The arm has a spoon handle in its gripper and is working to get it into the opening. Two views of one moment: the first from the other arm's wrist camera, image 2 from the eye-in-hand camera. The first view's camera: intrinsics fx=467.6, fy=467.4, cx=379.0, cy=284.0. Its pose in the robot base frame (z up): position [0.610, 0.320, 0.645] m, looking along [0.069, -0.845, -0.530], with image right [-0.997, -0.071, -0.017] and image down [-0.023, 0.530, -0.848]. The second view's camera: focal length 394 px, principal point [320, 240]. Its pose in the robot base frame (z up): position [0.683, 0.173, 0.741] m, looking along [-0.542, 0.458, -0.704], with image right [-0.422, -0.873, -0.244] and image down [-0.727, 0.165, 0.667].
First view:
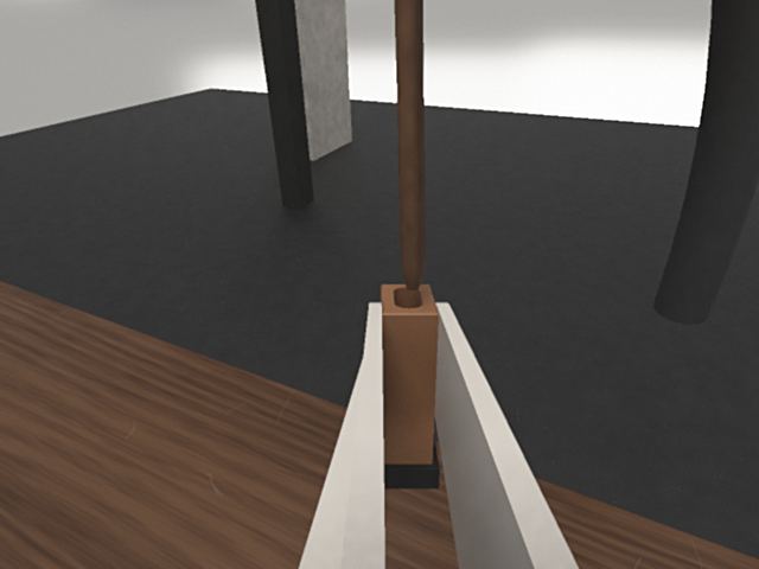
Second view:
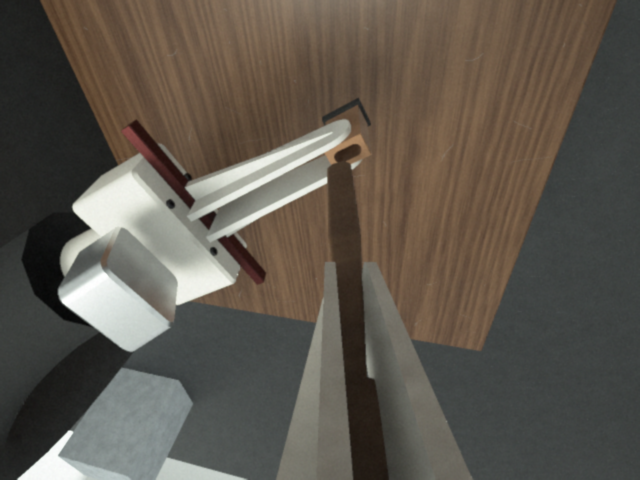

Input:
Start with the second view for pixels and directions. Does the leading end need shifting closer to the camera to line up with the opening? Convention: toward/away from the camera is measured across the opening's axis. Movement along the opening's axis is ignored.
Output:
yes
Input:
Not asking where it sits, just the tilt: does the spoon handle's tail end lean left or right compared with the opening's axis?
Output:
right
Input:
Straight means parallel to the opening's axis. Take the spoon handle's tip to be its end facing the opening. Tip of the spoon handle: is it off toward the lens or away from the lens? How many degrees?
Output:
Away from the lens, 3°
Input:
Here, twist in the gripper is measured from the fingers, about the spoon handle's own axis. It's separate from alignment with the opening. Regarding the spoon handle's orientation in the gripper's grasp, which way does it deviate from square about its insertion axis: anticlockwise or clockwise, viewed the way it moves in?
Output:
Anticlockwise
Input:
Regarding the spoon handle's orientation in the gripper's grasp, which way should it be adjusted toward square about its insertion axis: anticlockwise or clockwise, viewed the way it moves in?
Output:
Clockwise
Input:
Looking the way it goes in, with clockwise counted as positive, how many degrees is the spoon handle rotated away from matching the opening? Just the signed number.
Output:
+14
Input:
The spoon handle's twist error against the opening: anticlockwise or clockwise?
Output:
The twist error is clockwise.
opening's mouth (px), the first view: [407, 297]
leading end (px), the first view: [414, 286]
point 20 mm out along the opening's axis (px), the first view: [409, 204]
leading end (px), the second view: [338, 164]
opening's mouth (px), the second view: [347, 153]
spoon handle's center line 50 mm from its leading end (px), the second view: [343, 225]
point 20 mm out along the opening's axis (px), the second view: [348, 175]
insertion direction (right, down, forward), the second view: [0.04, -0.61, 0.79]
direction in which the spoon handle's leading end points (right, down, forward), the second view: [0.01, -0.56, 0.83]
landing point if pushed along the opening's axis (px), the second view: [338, 160]
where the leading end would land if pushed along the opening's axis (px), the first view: [413, 305]
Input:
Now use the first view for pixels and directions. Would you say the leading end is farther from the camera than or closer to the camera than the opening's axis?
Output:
closer
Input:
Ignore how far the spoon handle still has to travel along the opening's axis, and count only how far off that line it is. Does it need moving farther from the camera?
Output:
Yes.
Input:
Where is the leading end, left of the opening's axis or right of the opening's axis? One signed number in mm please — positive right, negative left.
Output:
1.3
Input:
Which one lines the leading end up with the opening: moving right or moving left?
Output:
left
